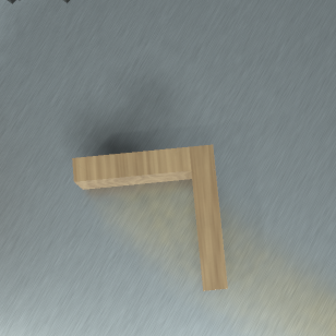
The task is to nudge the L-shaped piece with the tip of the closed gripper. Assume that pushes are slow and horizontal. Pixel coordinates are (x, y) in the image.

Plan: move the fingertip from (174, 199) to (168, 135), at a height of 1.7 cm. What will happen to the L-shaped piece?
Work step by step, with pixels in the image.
In the image, it goes mostly up.
The center of mass is at (174, 196).
The push's line passes through the center of mass.
Pushing up, through the center of mass, slides it with almost no turn.
Answer: It slides along with almost no turn.
